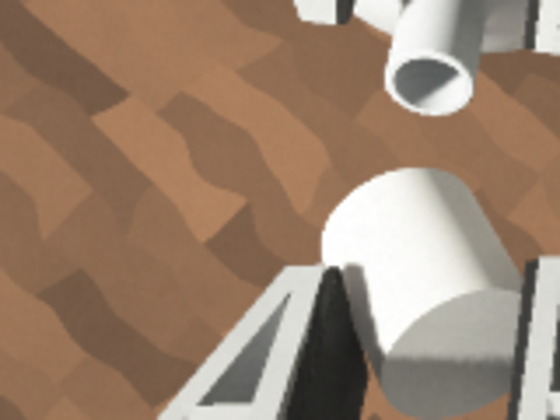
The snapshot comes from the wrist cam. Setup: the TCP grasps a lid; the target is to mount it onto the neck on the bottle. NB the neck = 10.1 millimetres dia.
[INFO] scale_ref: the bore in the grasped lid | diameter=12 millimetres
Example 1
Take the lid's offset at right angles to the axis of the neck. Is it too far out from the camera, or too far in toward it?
Too far out from the camera, 3.2 mm.

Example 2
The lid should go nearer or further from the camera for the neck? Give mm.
Nearer, 3.2 mm.

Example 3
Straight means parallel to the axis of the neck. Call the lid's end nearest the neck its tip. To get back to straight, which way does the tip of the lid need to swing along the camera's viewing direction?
Toward the camera

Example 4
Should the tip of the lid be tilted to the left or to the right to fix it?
The tip should be tilted to the right.
